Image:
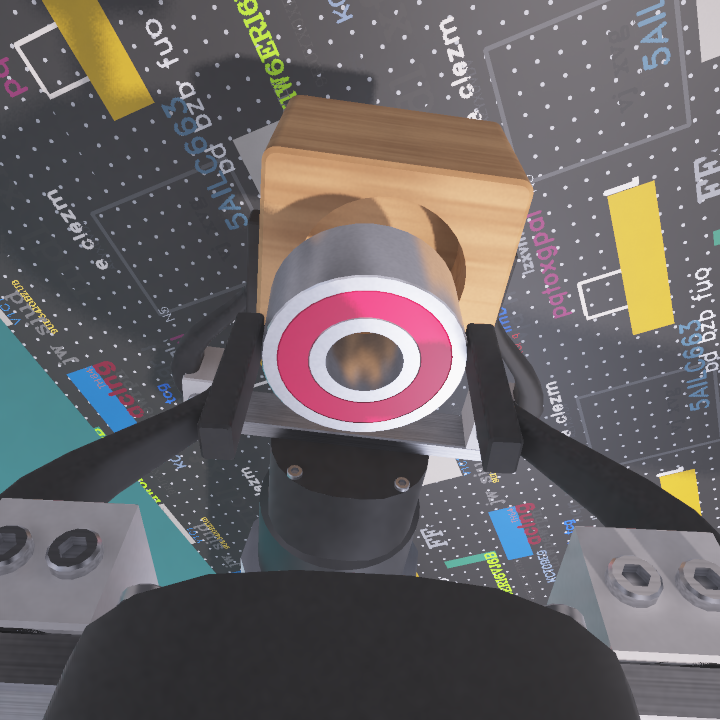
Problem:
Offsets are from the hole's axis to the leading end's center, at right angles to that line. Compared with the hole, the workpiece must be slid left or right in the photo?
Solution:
Right
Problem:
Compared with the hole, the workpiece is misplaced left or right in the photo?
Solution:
Left
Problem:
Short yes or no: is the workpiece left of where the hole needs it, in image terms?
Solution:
Yes
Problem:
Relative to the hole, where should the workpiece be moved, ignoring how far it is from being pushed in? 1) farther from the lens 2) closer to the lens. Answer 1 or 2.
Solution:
1
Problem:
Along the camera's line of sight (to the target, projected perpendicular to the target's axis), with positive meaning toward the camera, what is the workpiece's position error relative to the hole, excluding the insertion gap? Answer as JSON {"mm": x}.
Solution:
{"mm": 3.1}
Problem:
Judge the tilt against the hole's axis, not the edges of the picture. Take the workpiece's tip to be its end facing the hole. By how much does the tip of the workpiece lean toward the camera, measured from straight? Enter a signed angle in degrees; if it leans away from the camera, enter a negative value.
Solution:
5°
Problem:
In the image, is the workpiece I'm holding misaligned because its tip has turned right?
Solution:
No
